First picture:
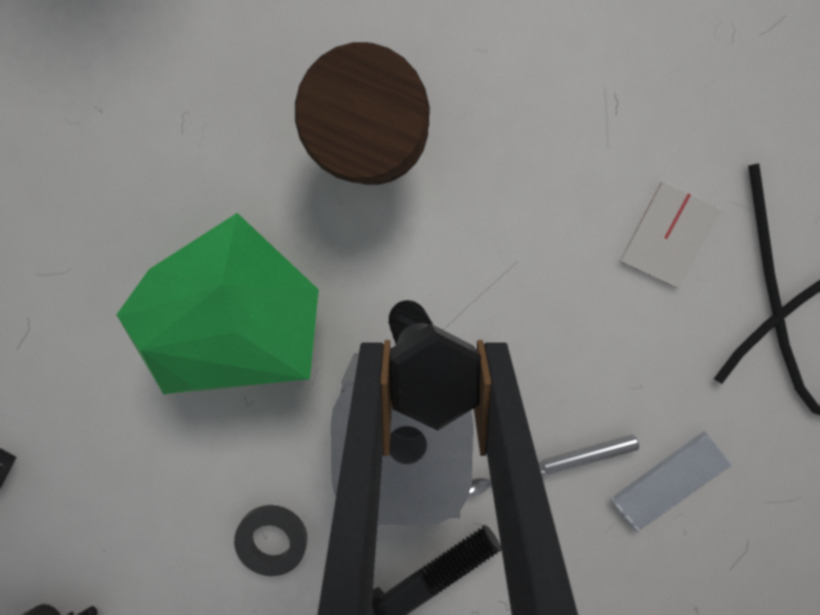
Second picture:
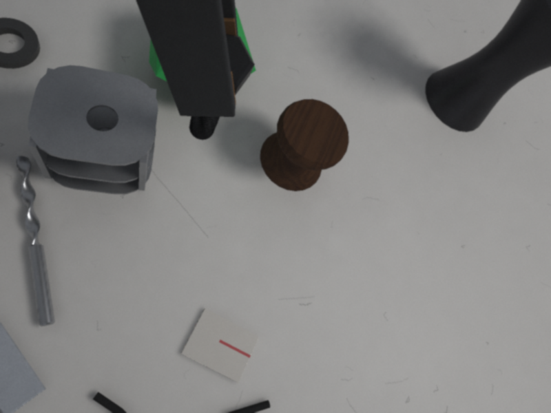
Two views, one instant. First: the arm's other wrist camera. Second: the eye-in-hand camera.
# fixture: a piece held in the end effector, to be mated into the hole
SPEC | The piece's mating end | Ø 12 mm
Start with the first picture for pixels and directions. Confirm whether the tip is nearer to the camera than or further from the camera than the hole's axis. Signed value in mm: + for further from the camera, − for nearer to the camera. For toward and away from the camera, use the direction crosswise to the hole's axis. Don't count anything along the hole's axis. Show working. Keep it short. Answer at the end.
The first picture: tip at (407, 318), hole at (406, 445)
The second picture: tip at (201, 128), hole at (102, 118)
Let g be the gap along the axis, d the offset away from the first picture's camera, and s the offset to the right in the first picture
s ≈ -3.6 mm
In the first picture it looks -37.9 mm out along the axis: 0.39 g + 0.92 d + 0.02 s = -37.9
In the second picture it looks 42.3 mm across the axis (right is positive): -0.94 d - 0.34 s = 42.3
Solving: g = 6.1 mm, d = -43.7 mm
Answer: -43.7
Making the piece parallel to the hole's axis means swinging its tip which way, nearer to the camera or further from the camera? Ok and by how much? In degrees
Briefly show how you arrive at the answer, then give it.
Tip at (407, 318)
50 mm back along its center line: (429, 366)
If it were straight, that would be at (400, 361)
The difference has a component of 2.7 px further from the camera
At about 4.28 px/mm, that's 2.7 / 4.28 = 0.6 mm
Its back end leans asin(0.6 / 50) = 1° that way, so its tip points nearer to the camera
Answer: further, 1 degree
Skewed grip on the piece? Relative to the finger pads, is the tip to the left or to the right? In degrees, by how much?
left, 7 degrees
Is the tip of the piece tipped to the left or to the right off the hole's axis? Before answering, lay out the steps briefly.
Tip at (407, 318)
50 mm back along its center line: (429, 366)
If it were straight, that would be at (400, 361)
The difference has a component of 28.8 px to the right
At about 4.42 px/mm, that's 28.8 / 4.42 = 6.5 mm
Its back end leans asin(6.5 / 50) = 7° that way, so its tip points to the left
Answer: left
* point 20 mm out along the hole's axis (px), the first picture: (404, 472)
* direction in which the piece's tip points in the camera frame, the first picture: [-0.11, -0.20, 0.97]
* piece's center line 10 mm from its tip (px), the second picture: (204, 120)
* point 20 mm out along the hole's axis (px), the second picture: (99, 92)
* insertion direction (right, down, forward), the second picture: [-0.31, 0.32, 0.90]
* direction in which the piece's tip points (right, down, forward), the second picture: [-0.28, 0.19, 0.94]
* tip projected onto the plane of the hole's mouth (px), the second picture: (199, 134)
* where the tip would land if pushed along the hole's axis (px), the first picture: (407, 314)
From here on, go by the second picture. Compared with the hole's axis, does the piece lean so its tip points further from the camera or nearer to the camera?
further
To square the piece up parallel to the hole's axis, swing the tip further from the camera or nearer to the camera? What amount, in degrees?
nearer, 7 degrees
